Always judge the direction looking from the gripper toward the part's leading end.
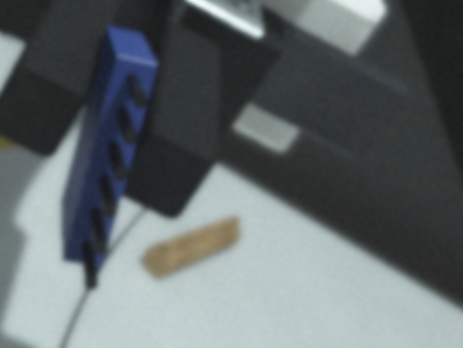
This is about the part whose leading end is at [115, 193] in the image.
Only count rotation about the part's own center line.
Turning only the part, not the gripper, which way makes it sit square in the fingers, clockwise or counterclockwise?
Counterclockwise
